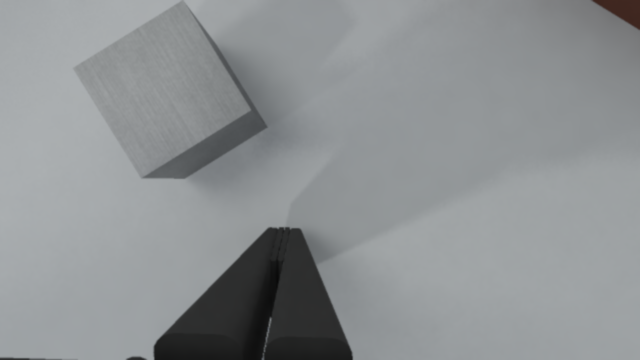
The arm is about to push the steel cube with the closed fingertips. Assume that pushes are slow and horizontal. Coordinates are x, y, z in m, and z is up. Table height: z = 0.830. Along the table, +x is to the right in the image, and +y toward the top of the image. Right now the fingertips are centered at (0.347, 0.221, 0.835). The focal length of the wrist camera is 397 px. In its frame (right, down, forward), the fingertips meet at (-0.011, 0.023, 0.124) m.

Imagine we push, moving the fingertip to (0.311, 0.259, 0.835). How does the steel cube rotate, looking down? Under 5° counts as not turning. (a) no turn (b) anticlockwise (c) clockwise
c

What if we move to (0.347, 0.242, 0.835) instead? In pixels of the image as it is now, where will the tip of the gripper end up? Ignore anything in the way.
(284, 186)
